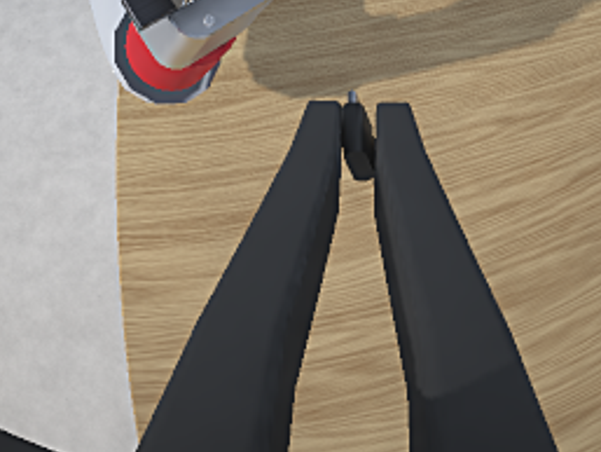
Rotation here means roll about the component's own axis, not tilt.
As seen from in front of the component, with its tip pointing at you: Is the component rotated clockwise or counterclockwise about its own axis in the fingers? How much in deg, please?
Clockwise, 19°

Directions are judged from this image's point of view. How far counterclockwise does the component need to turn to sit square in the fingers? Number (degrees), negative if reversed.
-19
